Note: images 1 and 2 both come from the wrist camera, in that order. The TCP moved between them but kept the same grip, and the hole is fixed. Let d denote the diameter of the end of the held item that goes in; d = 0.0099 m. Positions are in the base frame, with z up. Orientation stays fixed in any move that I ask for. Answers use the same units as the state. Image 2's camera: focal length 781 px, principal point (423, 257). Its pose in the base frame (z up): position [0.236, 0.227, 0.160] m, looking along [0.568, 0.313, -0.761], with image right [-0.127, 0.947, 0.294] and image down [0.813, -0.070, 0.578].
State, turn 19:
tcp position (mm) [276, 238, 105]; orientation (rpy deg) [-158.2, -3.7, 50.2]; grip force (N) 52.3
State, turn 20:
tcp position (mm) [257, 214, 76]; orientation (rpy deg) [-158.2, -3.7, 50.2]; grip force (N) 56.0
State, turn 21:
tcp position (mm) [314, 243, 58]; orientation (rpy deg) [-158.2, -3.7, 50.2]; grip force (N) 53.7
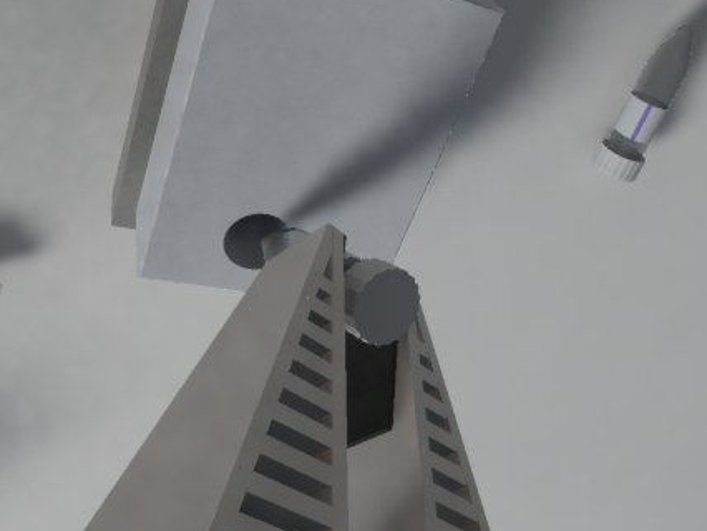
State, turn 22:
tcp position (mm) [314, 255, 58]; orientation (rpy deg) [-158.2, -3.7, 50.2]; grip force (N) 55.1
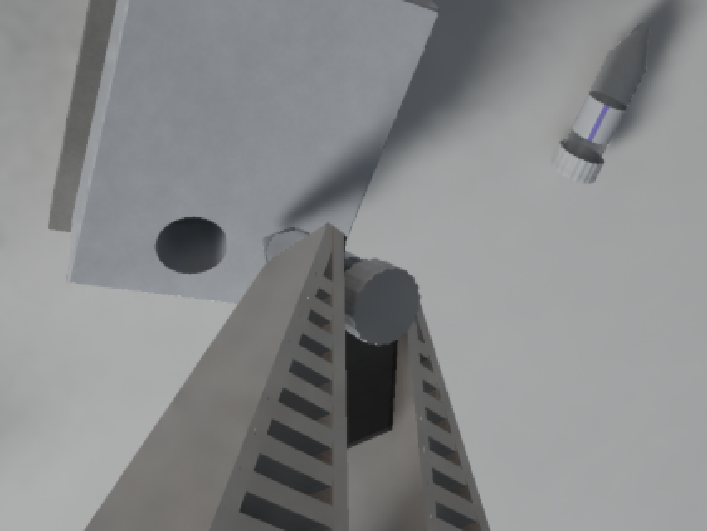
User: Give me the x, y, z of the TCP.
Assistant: [314, 255, 58]
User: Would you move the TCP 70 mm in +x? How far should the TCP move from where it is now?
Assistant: [70, 0, 0]
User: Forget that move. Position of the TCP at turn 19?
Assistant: [276, 238, 105]
